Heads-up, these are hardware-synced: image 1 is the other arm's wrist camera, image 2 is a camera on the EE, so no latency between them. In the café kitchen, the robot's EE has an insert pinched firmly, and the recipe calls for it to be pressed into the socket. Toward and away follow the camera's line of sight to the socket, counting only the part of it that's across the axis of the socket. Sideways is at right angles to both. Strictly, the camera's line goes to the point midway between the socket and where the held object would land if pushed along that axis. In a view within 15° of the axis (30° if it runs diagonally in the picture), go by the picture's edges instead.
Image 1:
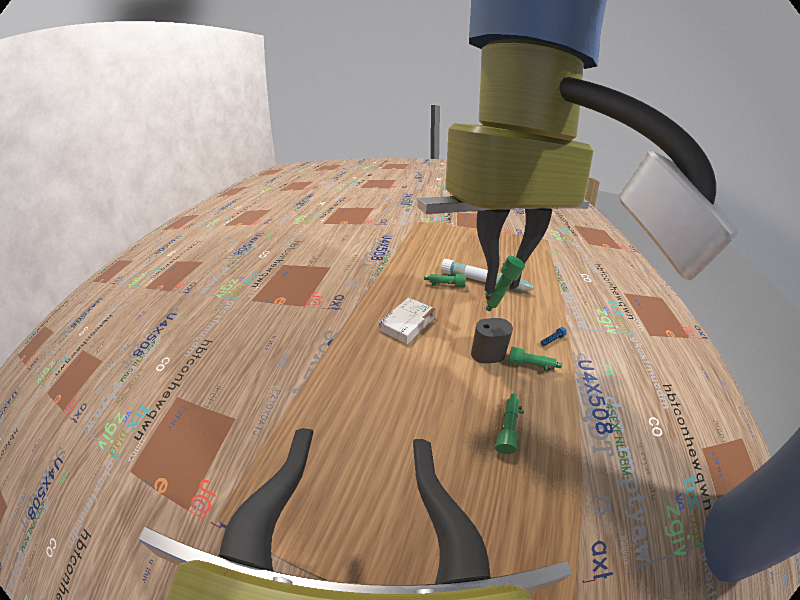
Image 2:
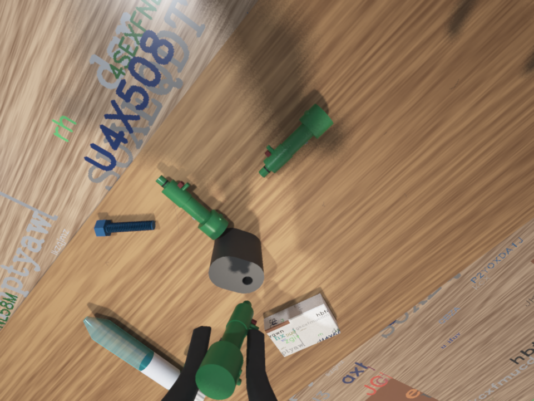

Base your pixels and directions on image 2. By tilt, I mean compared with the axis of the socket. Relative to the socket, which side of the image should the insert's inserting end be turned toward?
Left

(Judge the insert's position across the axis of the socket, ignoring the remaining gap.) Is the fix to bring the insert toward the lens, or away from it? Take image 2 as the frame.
Toward the lens, 1.9 mm.

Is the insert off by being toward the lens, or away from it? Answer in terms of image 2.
Away from the lens, 1.9 mm.

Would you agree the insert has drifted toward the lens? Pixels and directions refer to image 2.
No

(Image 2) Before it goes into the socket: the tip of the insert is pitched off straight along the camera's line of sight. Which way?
Away from the lens

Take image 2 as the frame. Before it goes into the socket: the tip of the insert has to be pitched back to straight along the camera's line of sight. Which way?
Toward the lens
